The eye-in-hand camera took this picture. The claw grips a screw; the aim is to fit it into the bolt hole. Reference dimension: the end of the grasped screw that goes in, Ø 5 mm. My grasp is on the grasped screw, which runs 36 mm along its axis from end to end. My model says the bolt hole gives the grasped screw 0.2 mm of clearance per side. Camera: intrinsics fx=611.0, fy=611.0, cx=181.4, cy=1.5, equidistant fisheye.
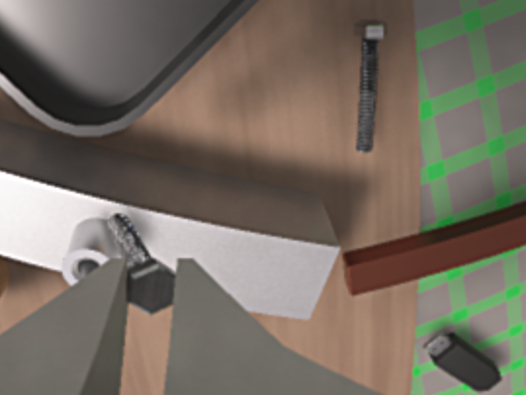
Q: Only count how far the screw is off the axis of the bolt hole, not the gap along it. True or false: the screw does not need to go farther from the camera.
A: False
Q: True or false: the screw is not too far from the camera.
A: True
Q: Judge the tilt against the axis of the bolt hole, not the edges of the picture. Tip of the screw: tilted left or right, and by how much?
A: Left by 12°
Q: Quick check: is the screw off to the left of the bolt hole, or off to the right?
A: It's off to the right.
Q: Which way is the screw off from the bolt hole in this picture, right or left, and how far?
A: Right, 3.8 mm
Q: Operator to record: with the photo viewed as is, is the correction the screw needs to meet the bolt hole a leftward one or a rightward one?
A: Leftward
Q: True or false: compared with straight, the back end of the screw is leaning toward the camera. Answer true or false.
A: true
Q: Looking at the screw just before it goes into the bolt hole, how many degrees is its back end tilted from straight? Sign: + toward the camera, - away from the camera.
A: +17°
